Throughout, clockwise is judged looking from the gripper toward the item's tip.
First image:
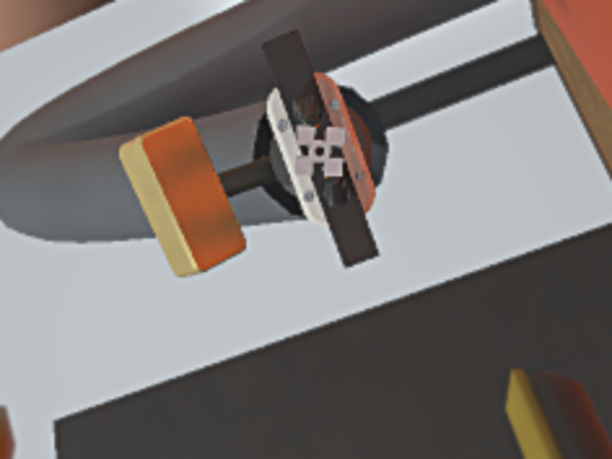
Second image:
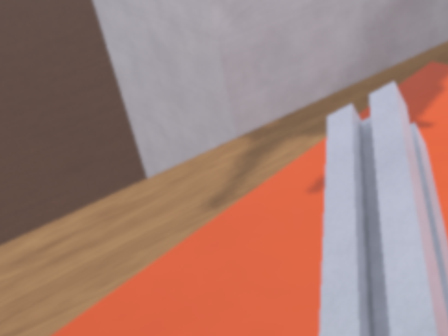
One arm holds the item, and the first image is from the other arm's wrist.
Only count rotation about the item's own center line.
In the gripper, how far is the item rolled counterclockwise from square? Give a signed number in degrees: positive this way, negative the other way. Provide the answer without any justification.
24
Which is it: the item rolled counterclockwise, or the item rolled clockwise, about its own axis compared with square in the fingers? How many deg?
counterclockwise, 24°
